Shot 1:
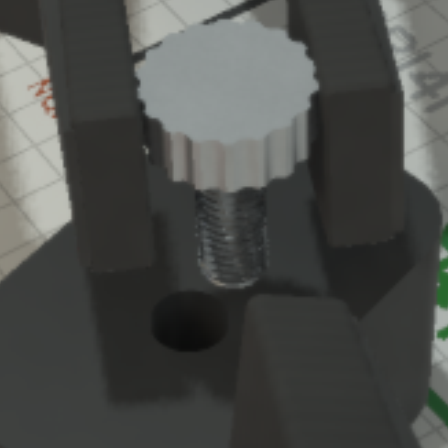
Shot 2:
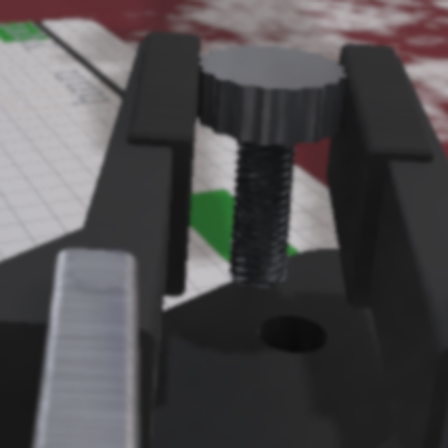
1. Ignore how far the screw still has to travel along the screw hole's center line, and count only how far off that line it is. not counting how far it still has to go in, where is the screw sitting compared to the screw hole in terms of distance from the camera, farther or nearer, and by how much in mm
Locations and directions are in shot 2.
nearer, 1.1 mm
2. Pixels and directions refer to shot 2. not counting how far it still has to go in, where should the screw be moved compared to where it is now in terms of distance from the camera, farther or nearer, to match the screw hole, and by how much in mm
farther, 1.1 mm
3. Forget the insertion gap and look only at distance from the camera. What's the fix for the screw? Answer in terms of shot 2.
Move it away from the camera.
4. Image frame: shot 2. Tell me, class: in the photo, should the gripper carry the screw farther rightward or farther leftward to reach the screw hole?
It should carry it farther rightward.
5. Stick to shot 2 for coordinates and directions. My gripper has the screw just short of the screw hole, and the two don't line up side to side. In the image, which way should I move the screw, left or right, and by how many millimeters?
Right, 5.4 mm
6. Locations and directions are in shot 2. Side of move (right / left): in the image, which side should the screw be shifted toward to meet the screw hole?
Right
